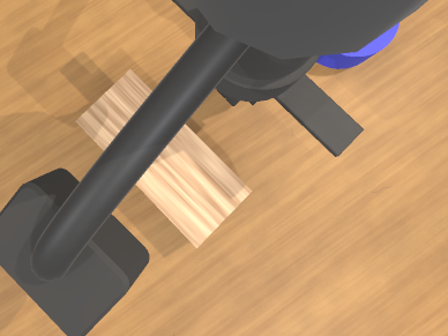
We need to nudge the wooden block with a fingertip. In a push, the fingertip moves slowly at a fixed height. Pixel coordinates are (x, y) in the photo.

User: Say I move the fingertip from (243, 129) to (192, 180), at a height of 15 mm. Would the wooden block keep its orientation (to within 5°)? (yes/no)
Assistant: no
